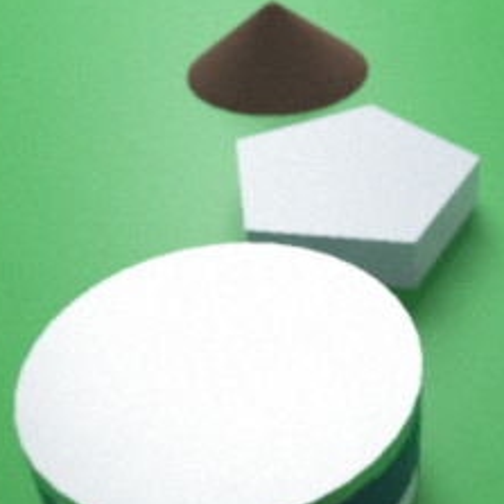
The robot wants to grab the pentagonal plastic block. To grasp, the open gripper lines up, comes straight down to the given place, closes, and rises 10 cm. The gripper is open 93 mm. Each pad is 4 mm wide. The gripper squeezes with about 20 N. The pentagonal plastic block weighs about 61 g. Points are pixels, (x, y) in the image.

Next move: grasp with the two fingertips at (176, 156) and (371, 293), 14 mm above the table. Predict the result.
It slips out as the fingers close.
